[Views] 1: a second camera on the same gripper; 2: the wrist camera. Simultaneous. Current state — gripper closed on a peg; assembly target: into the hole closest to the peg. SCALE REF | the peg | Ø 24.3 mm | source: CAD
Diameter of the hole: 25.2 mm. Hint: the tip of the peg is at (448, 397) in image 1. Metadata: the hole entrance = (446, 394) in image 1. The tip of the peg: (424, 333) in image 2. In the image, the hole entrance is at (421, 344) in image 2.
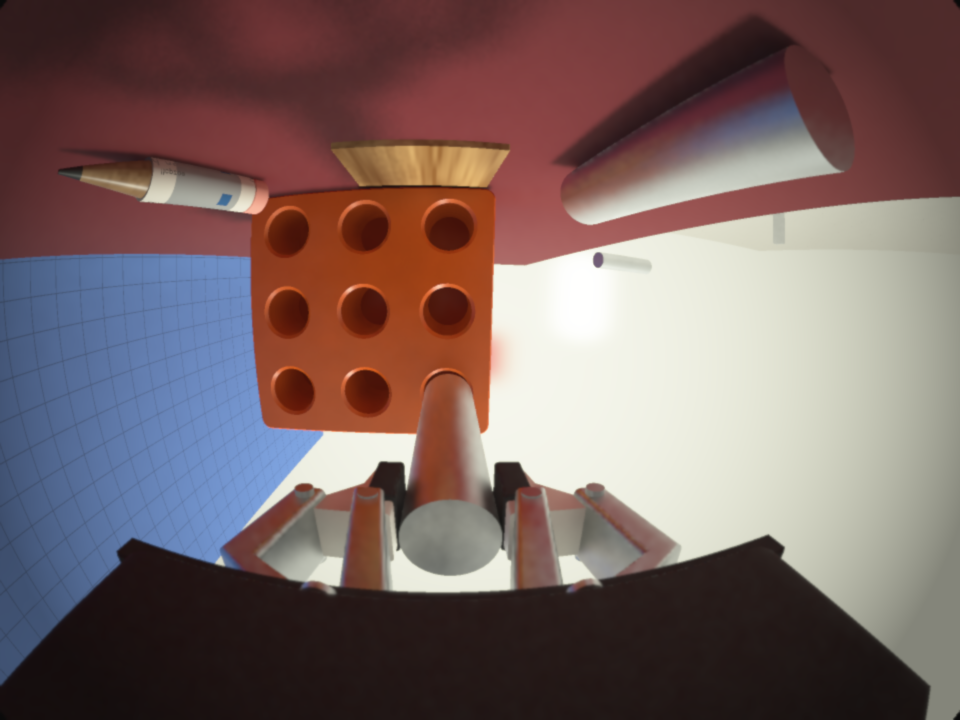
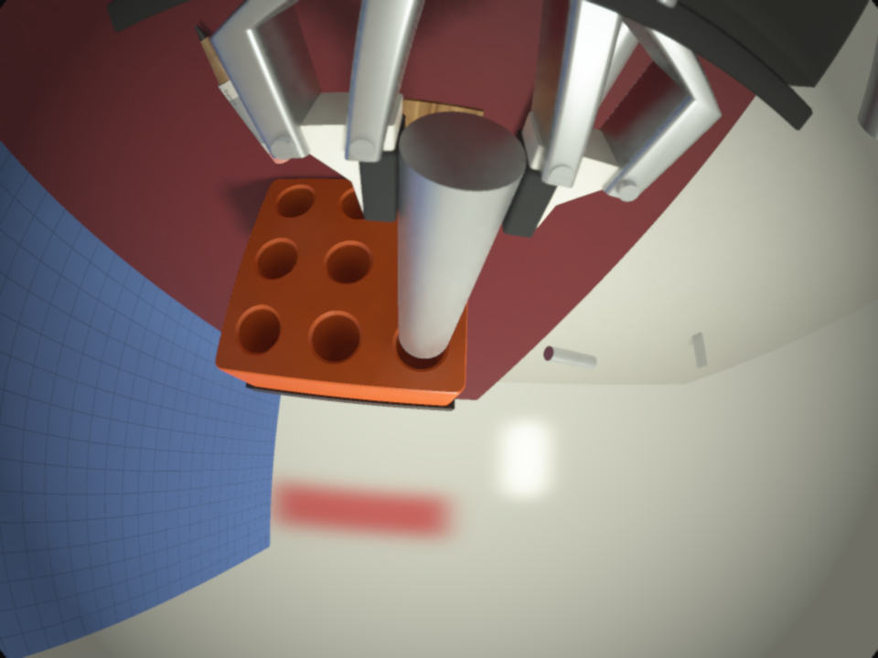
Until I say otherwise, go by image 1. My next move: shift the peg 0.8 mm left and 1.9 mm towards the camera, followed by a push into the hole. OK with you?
Not yet. That move goes the wrong way. Shift the peg 0.8 mm left and 1.9 mm away from the camera. Then push it straight in.
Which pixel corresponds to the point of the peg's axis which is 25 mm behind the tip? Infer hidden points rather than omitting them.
(448, 415)
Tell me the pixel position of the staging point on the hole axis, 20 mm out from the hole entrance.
(446, 406)
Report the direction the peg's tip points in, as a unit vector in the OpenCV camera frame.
[-0.08, -0.22, 0.97]
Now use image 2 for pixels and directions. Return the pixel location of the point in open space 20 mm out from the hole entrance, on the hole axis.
(423, 330)
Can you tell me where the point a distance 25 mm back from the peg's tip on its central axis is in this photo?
(428, 313)
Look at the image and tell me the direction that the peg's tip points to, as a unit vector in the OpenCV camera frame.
[-0.11, 0.33, 0.94]
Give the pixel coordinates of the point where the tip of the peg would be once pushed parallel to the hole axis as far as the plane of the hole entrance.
(422, 340)
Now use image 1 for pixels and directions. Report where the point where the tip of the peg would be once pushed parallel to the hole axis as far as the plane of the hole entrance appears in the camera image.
(448, 390)
